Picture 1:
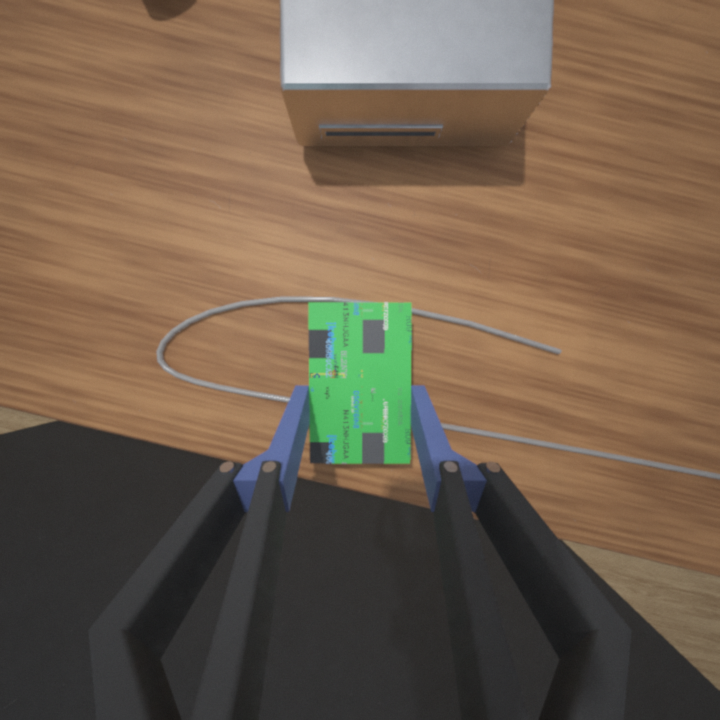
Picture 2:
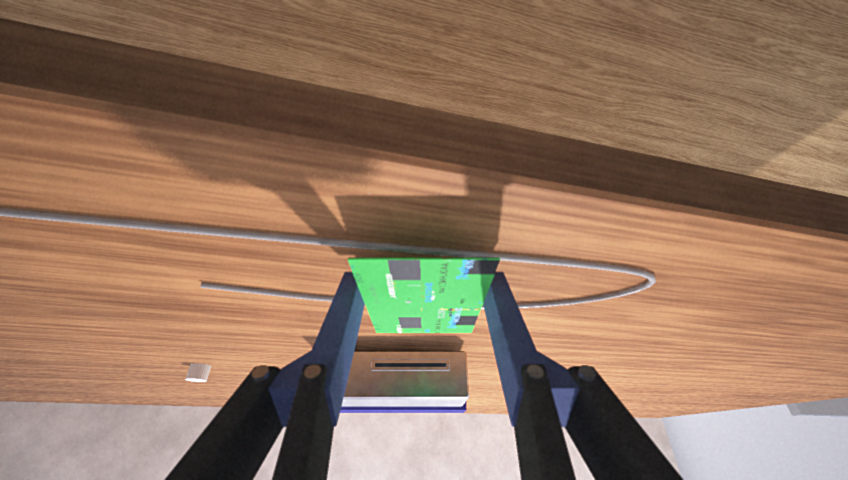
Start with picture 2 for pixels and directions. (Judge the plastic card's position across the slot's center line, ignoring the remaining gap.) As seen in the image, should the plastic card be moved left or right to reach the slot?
Left
